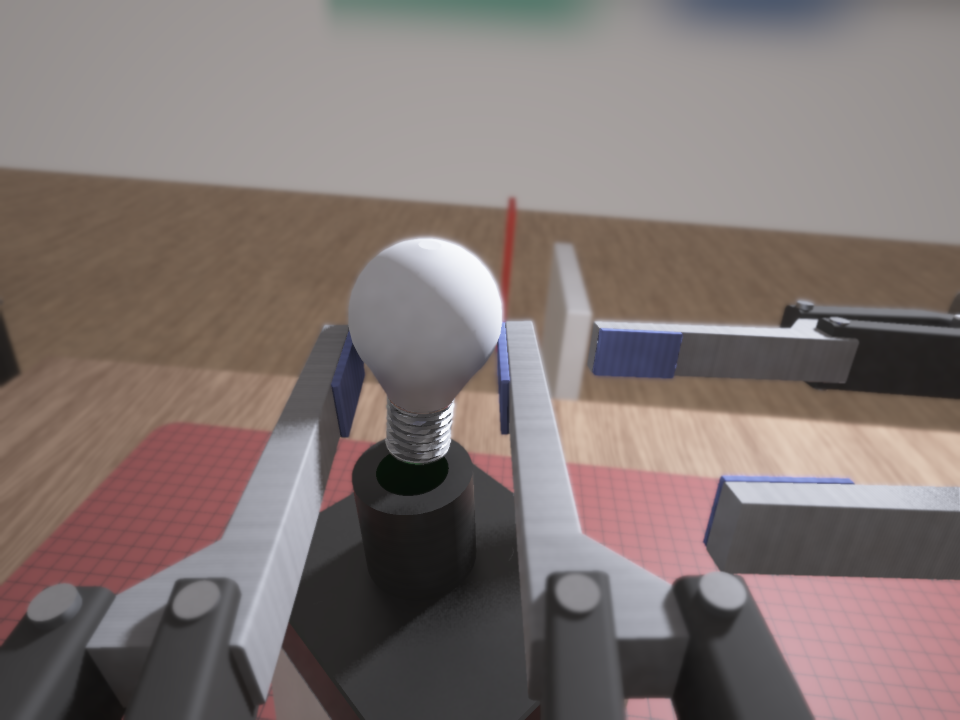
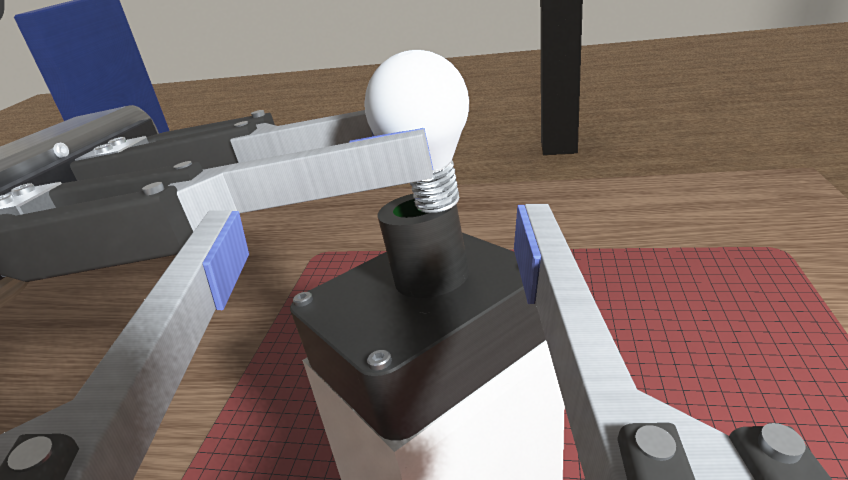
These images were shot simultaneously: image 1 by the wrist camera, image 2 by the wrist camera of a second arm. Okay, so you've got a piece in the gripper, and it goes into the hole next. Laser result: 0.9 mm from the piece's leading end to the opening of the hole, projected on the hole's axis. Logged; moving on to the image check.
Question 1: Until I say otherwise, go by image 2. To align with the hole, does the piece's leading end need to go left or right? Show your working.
Leading end at (437, 201), hole at (416, 207)
Gap along the axis ≈ 0.9 mm
Pushed straight in, it lands at (438, 204)
Its miss has a component of 21.8 px right
Scale that way ≈ 3.26 px/mm
Offset = 21.8 / 3.26 = 6.7 mm
=> left

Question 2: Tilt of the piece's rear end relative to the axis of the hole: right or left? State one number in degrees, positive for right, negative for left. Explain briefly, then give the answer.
Leading end at (437, 201)
30 mm back along its center line: (417, 108)
If it were straight, that would be at (418, 104)
The difference has a component of 1.8 px left
At about 3.6 px/mm, that's 1.8 / 3.6 = 0.5 mm
Its rear end leans asin(0.5 / 30) = 1° that way, so its leading end points right
=> -1

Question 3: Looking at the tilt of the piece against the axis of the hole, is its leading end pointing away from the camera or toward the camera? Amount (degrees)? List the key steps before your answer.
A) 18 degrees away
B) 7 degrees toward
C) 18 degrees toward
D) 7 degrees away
Leading end at (437, 201)
30 mm back along its center line: (417, 108)
If it were straight, that would be at (418, 104)
The difference has a component of 2.9 px toward the camera
At about 0.77 px/mm, that's 2.9 / 0.77 = 3.8 mm
Its rear end leans asin(3.8 / 30) = 7° that way, so its leading end points away from the camera
=> D

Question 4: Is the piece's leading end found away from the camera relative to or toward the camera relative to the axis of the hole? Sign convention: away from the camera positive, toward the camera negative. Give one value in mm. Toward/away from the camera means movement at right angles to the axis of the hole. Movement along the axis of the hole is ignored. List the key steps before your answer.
Image 2: leading end at (437, 201), hole at (416, 207)
Image 1: leading end at (417, 444), hole at (412, 469)
Let g be the gap along the axis, d the offset away from image 2's camera, and s the offset to the right in image 2
s ≈ 6.7 mm
In image 2 it looks 0.2 mm out along the axis: 0.93 g + 0.38 d - 0.01 s = 0.2
In image 1 it looks 1.7 mm across the axis (right is positive): -1.0 d = 1.7
Solving: g = 1.0 mm, d = -1.7 mm
=> -1.7
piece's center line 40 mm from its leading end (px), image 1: (428, 271)
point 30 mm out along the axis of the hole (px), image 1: (398, 344)
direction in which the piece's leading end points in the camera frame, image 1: [-0.10, 0.84, 0.53]
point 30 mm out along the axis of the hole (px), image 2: (395, 111)
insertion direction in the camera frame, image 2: [0.19, 0.88, 0.43]
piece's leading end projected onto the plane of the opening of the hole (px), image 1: (418, 447)
